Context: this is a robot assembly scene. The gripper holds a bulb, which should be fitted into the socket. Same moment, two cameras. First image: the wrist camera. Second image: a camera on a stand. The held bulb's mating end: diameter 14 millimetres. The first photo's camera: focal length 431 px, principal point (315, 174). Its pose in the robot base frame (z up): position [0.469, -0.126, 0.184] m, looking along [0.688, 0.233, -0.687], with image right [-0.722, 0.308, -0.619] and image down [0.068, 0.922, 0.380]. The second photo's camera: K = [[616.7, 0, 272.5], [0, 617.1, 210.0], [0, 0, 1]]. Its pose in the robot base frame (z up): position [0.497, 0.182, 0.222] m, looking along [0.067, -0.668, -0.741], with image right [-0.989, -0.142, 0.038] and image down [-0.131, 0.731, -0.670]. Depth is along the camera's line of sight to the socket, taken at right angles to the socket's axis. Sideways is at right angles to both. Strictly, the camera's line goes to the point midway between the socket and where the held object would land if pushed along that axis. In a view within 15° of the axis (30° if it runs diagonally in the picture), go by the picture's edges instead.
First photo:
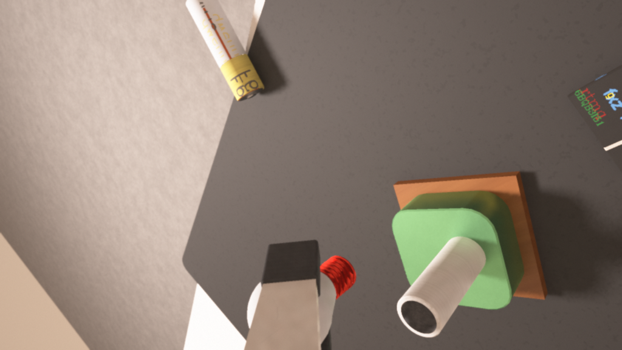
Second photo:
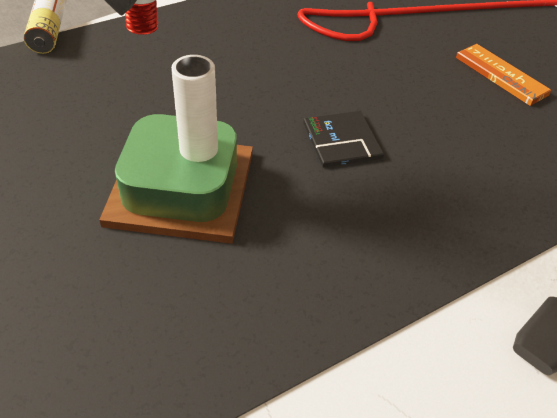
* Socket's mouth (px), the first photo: (418, 317)
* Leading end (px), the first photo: (342, 271)
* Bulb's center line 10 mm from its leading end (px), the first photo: (327, 282)
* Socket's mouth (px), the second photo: (193, 66)
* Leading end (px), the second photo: (142, 27)
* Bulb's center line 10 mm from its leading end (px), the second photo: (140, 5)
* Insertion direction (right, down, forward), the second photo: [-0.04, 0.67, 0.74]
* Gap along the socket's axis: 3.4 mm
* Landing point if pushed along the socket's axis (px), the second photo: (143, 34)
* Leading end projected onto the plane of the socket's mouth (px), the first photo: (347, 266)
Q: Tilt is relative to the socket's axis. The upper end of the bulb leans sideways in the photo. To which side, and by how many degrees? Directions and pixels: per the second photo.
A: Right, 3°
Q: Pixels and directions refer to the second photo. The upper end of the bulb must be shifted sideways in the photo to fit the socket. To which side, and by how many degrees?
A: Left, 3°
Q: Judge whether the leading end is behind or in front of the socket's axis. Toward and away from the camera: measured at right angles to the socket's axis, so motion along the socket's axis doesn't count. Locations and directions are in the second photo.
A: Behind
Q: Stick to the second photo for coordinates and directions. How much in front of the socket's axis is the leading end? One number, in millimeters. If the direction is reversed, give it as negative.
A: -26.5
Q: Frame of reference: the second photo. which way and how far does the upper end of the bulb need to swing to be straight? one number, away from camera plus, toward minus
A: -4°
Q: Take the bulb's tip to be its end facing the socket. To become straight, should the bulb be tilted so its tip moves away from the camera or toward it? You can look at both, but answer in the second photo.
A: It should be tilted so its tip moves away from the camera.
